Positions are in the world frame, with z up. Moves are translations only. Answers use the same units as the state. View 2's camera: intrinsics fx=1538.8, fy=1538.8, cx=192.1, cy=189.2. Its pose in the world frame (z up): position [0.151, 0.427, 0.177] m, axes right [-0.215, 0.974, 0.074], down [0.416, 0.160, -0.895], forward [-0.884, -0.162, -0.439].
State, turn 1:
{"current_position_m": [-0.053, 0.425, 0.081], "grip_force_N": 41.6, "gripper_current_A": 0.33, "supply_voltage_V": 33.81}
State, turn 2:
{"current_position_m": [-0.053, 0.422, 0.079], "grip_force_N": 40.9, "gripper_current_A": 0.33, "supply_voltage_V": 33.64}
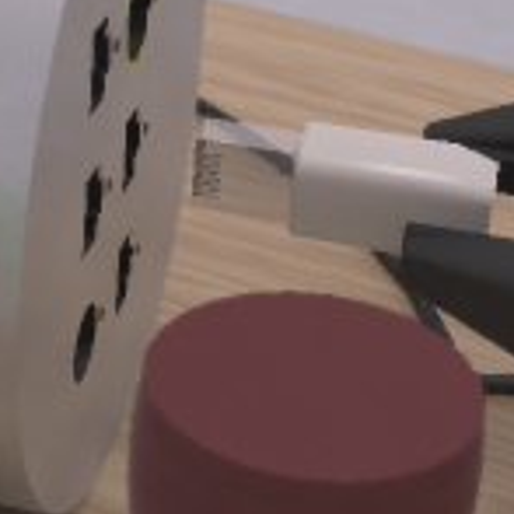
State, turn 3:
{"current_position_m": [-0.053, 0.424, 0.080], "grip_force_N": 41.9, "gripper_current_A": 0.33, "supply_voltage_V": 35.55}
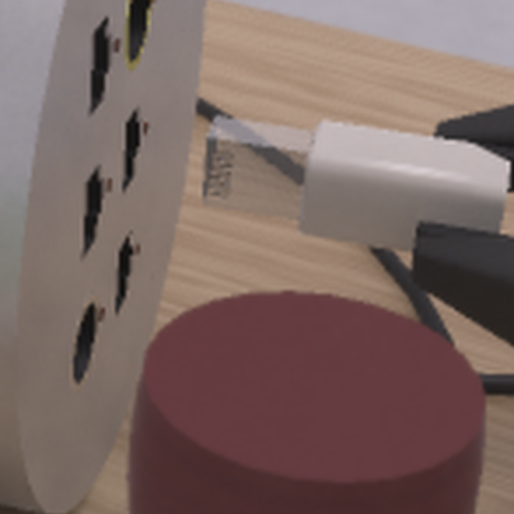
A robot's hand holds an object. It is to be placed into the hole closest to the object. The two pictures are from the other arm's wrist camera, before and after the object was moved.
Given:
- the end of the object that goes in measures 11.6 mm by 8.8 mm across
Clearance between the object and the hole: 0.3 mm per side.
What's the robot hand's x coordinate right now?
-0.053 m
